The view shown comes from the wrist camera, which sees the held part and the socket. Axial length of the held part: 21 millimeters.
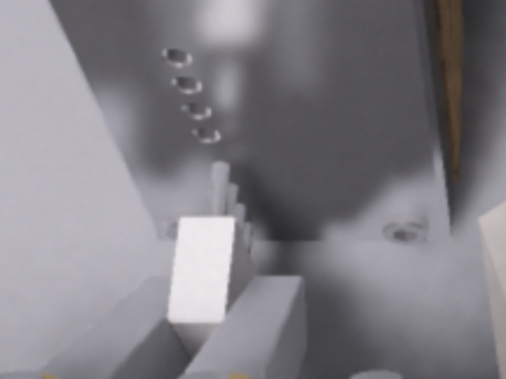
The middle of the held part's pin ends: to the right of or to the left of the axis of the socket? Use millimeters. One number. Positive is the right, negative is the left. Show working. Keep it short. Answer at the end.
Leading end at [233, 196], socket at [191, 98]
Gap along the axis ≈ 3.2 mm
Pushed straight in, it lands at [235, 173]
Its miss has a component of 52.1 px to the right
Scale that way ≈ 8.91 px/mm
Offset = 52.1 / 8.91 = 5.8 mm
So: 5.8
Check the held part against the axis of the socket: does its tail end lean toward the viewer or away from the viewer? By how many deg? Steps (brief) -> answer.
If it were straight, the held part would be seen about 60° from end-on
It's seen about 63° from end-on
Its tail end leans 63 - 60 = 3° away from the viewer, so its leading end points toward the viewer
So: Away, 3°
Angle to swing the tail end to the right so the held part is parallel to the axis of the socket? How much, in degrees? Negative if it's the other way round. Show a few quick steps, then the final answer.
Leading end at [233, 196]
10 mm back along its center line: [224, 273]
If it were straight, that would be at [225, 271]
The difference has a component of 0.7 px to the left
At about 8.8 px/mm, that's 0.7 / 8.8 = 0.1 mm
Its tail end leans asin(0.1 / 10) = 1° that way, so its leading end points to the right
So: 1
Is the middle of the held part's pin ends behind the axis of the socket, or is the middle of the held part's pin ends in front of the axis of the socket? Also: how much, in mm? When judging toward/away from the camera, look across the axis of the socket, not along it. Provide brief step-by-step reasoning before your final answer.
Leading end at [233, 196], socket at [191, 98]
Gap along the axis ≈ 3.2 mm
Pushed straight in, it lands at [235, 173]
Its miss has a component of 68.6 px away from the viewer
Scale that way ≈ 4.56 px/mm
Offset = 68.6 / 4.56 = 15.0 mm
So: Behind, 15.0 mm
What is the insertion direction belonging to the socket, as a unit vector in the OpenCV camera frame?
[0.00, -0.90, 0.43]
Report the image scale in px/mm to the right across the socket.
9.3
